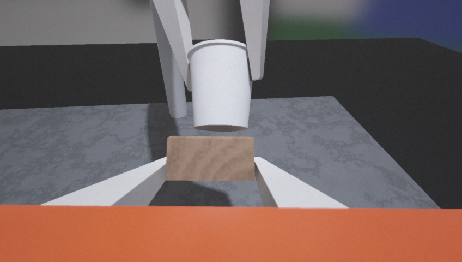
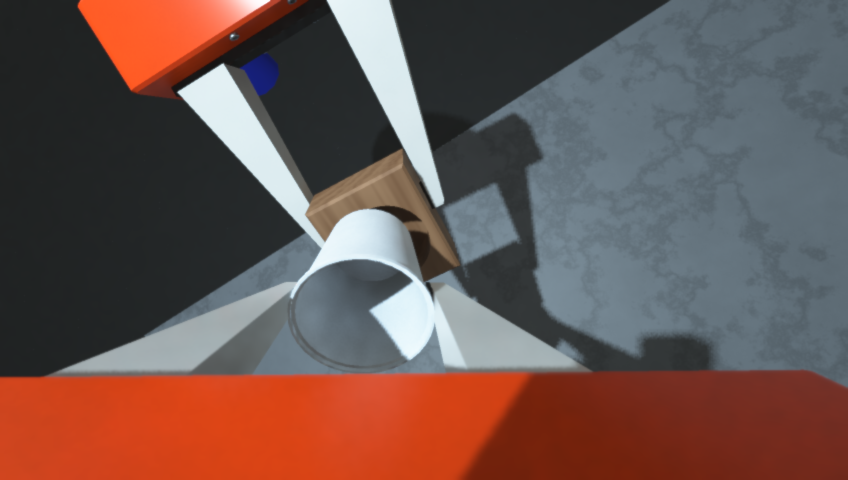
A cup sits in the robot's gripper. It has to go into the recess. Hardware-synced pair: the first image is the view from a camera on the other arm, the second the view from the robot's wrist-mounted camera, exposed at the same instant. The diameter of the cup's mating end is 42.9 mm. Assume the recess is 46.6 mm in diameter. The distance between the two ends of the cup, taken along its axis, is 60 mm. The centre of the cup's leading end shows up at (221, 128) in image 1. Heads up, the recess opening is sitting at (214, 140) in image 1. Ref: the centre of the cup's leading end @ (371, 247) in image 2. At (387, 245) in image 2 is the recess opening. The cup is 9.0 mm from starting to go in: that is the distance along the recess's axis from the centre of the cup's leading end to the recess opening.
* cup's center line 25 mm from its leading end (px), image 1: (221, 98)
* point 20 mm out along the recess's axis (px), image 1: (214, 116)
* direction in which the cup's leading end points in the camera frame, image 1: [-0.01, 0.99, -0.12]
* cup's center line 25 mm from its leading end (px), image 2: (367, 272)
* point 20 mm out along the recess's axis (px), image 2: (387, 263)
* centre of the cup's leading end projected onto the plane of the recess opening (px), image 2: (372, 239)
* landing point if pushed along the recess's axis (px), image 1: (220, 139)
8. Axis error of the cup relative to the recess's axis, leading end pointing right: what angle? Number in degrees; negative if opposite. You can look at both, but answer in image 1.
0
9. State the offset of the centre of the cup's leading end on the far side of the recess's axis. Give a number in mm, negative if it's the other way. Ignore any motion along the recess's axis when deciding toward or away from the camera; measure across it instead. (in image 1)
-7.6
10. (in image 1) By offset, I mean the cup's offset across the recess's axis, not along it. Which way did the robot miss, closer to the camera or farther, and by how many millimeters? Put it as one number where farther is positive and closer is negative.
-7.6 mm
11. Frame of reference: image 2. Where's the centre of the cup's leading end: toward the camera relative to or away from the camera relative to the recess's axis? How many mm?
2.8 mm toward
